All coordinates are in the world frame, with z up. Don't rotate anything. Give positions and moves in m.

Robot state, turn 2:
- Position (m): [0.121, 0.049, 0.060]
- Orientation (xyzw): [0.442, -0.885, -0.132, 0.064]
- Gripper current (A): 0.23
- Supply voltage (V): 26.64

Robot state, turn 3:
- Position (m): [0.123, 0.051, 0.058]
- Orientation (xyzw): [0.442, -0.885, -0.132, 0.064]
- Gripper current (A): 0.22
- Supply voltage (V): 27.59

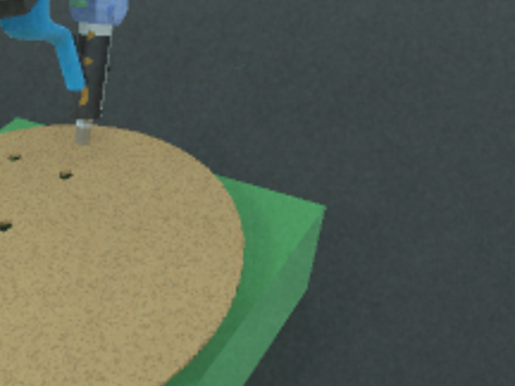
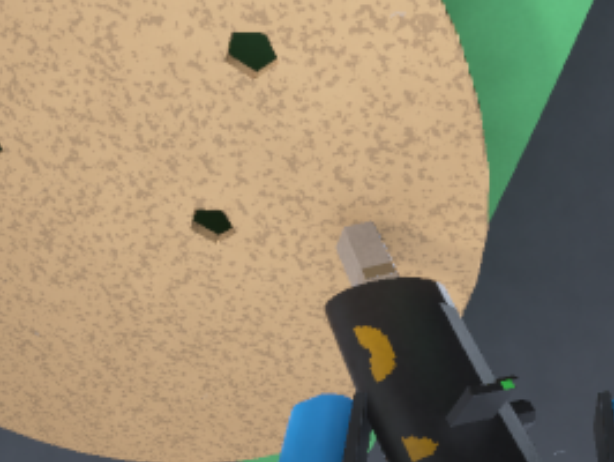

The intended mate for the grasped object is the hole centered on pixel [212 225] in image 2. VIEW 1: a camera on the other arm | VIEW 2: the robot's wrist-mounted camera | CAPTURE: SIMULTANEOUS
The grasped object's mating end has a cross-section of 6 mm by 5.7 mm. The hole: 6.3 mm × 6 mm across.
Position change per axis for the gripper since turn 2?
[0.002, 0.002, -0.002]

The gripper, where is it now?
[0.123, 0.051, 0.058]
